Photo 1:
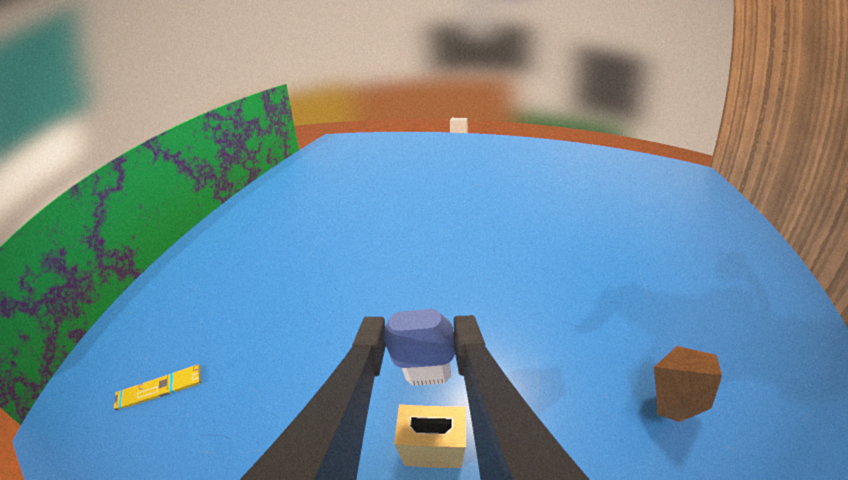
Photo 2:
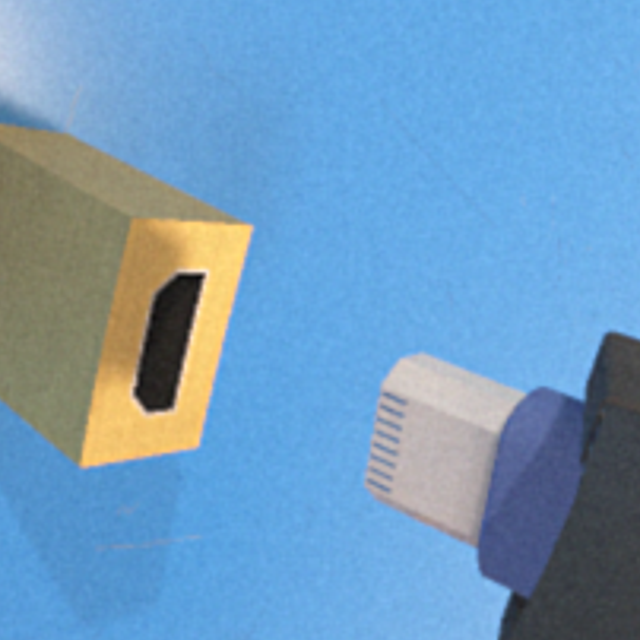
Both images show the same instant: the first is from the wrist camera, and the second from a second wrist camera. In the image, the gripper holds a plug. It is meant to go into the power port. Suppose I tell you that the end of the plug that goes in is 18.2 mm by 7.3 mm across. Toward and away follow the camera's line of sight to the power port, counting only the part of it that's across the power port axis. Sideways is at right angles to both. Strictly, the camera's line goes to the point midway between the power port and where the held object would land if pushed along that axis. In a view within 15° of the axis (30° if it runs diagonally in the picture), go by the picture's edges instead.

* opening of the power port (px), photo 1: [431, 425]
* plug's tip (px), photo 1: [428, 377]
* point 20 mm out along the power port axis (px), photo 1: [429, 408]
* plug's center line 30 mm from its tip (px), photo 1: [417, 333]
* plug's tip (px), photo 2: [390, 429]
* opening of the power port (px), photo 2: [166, 343]
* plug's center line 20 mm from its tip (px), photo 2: [535, 493]
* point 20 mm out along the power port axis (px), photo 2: [279, 413]
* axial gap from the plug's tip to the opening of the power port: 28 mm
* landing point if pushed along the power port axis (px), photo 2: [225, 336]
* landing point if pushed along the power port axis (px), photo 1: [431, 405]
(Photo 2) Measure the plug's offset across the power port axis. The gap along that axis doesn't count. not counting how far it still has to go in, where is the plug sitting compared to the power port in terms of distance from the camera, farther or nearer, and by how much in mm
farther, 9 mm
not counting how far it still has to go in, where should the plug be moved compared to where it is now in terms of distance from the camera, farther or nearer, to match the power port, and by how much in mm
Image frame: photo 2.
nearer, 9 mm
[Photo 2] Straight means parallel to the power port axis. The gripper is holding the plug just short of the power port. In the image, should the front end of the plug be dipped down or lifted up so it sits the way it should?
up
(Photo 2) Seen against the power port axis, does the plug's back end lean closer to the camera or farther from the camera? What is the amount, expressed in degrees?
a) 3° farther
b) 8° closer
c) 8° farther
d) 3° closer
d
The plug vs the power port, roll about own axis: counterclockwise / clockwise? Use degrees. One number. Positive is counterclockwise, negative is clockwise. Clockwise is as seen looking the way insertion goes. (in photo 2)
5
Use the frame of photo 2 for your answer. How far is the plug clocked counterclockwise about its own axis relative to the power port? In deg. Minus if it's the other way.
5
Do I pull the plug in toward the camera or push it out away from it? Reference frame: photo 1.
Pull it in toward the camera, 10 mm.
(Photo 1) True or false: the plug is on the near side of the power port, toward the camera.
False
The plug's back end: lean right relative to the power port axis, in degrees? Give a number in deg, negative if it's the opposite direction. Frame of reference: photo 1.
-4
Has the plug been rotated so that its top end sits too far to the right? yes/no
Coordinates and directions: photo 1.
no
